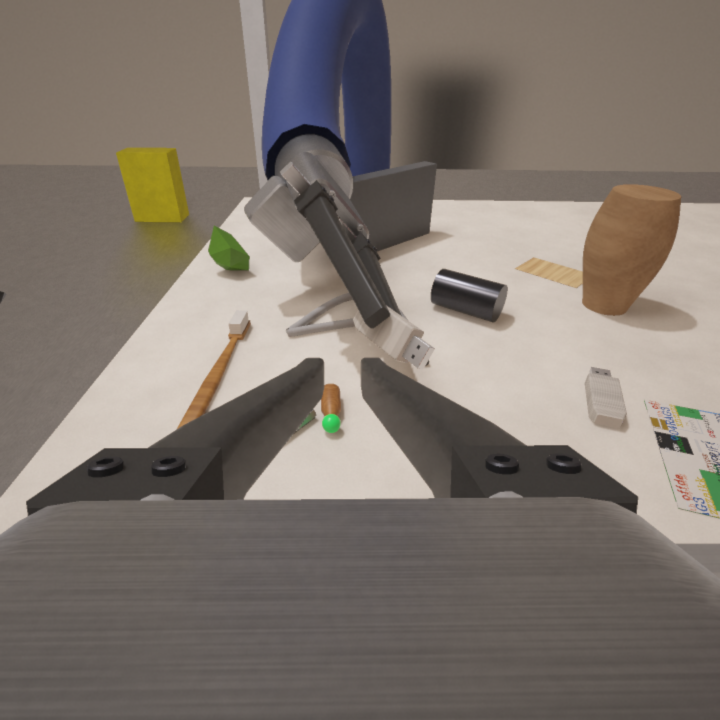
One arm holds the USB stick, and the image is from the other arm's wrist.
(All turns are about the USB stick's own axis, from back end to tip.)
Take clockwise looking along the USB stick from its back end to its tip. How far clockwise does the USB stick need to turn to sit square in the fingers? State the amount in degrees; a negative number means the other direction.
-18
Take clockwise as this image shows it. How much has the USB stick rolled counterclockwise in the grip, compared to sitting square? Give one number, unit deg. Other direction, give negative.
+18
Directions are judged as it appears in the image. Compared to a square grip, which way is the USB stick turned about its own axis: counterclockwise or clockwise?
Counterclockwise
